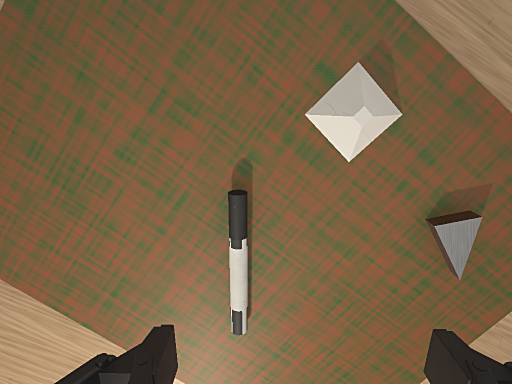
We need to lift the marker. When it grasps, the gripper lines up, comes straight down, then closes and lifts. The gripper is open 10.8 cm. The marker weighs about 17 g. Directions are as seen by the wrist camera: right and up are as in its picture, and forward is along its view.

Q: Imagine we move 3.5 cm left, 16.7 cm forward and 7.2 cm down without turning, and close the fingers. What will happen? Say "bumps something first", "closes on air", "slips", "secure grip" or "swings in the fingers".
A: secure grip

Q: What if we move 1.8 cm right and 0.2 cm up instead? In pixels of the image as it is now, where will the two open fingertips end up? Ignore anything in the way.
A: [218, 341] and [470, 345]

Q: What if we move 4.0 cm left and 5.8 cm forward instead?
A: [137, 298] and [309, 301]
